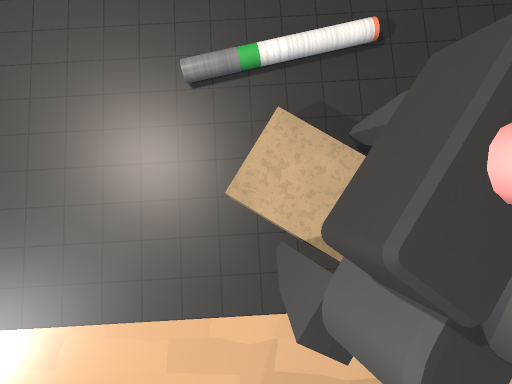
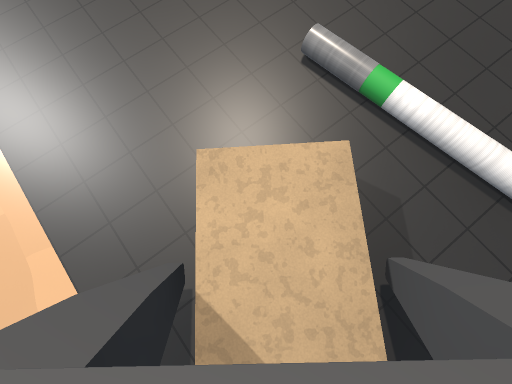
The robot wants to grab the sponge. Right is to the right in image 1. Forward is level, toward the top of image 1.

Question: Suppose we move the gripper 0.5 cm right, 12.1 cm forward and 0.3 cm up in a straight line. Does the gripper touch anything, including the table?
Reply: Yes.
